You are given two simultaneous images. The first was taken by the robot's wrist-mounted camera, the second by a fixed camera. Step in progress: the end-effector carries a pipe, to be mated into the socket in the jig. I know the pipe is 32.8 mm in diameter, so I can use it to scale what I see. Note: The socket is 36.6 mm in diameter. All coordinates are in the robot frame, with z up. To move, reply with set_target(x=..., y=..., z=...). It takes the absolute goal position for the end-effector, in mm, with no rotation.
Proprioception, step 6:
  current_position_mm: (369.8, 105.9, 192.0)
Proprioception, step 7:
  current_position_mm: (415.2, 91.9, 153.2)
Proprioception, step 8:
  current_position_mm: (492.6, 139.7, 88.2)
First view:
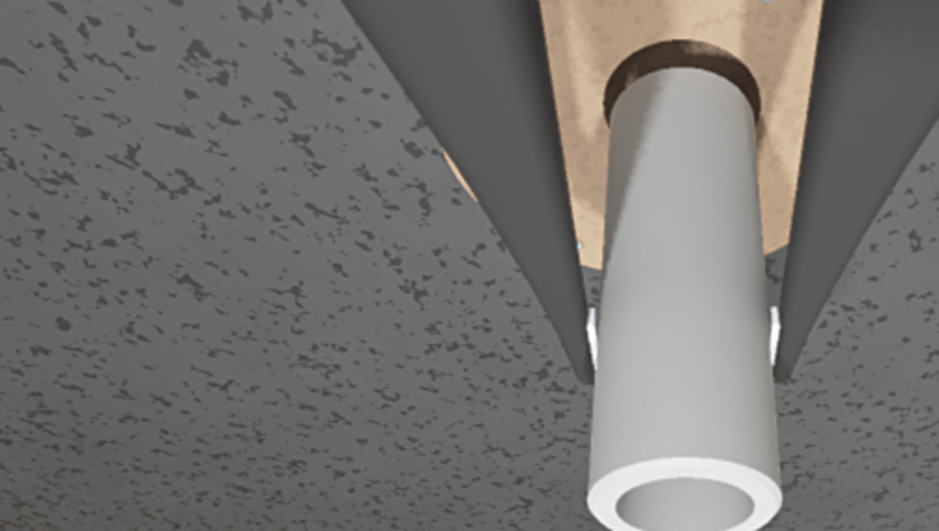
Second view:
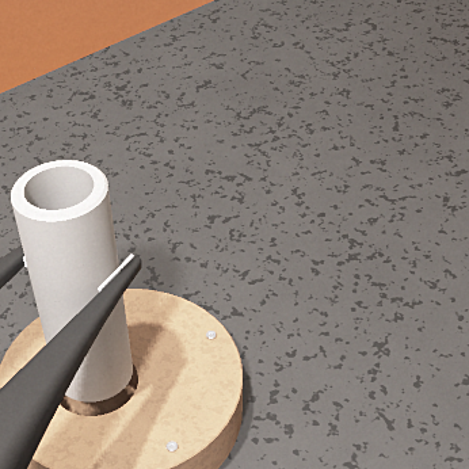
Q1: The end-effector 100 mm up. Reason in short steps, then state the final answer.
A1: Now at (492.6, 139.7, 88.2)
Move by (0.0, 0.0, 100.0)
x: 492.6 + 0.0 = 492.6
y: 139.7 + 0.0 = 139.7
z: 88.2 + 100.0 = 188.2
Answer: set_target(x=492.6, y=139.7, z=188.2)

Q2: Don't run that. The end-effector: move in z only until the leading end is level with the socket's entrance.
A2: set_target(x=492.6, y=139.7, z=81.8)
